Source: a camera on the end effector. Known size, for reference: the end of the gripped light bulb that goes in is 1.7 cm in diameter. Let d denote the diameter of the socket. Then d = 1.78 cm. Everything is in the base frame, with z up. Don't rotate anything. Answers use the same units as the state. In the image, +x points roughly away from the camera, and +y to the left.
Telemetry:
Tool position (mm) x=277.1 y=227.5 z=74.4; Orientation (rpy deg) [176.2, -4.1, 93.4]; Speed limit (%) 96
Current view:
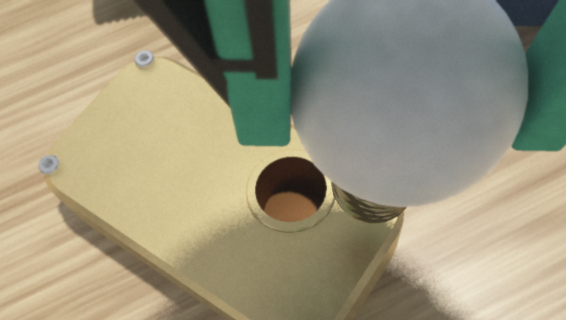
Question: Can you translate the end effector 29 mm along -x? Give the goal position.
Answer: x=248.1 y=227.5 z=74.4
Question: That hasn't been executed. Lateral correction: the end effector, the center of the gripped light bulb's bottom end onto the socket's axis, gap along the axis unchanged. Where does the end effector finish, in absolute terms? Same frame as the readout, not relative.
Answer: x=285.7 y=246.6 z=74.4
